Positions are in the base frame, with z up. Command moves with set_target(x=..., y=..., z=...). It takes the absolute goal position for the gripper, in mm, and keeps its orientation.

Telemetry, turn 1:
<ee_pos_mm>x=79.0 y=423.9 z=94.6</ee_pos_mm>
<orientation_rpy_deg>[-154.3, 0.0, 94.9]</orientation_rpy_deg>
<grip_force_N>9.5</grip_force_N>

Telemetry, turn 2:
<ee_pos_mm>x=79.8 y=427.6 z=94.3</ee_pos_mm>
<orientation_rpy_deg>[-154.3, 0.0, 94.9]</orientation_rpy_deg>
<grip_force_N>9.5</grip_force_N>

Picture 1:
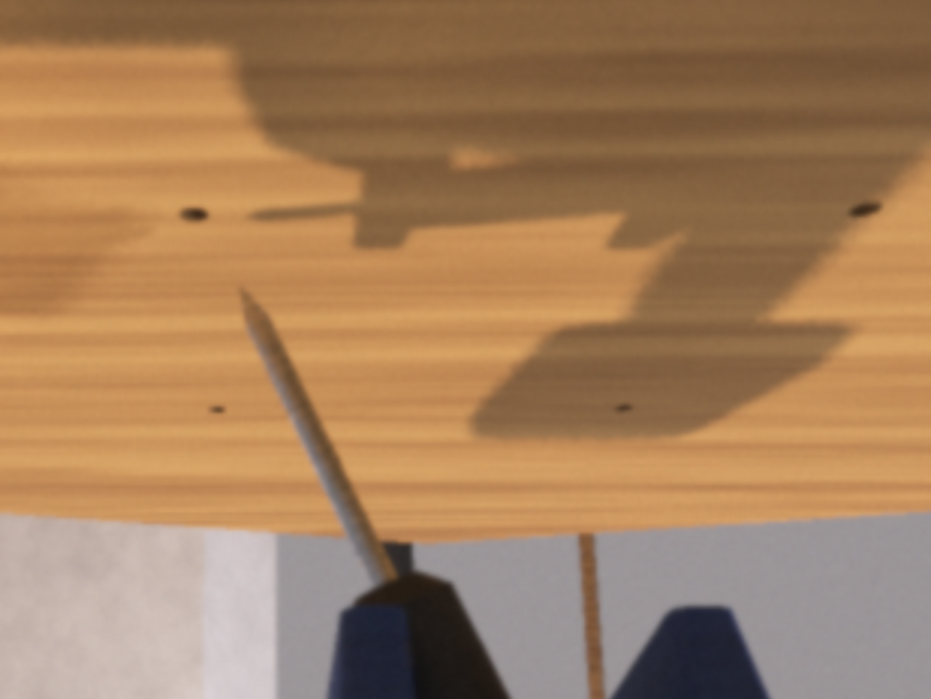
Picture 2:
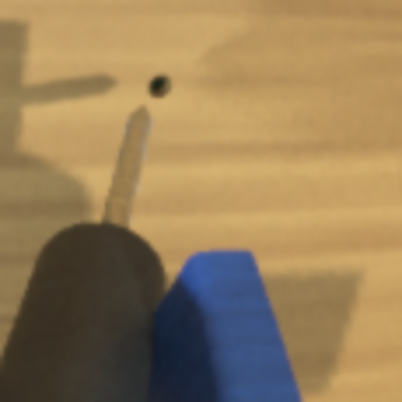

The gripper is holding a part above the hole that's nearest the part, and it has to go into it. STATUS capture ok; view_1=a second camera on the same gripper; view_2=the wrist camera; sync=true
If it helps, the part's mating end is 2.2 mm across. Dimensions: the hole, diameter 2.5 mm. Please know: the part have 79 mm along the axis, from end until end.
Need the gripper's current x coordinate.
79.8

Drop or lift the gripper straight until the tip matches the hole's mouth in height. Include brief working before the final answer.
Now at x=79.8 y=427.6 z=94.3
Move by x=0.0 y=0.0 z=-6.2
x: 79.8 + 0.0 = 79.8
y: 427.6 + 0.0 = 427.6
z: 94.3 - 6.2 = 88.1
=> set_target(x=79.8, y=427.6, z=88.1)

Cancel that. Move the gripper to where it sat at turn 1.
set_target(x=79.0, y=423.9, z=94.6)
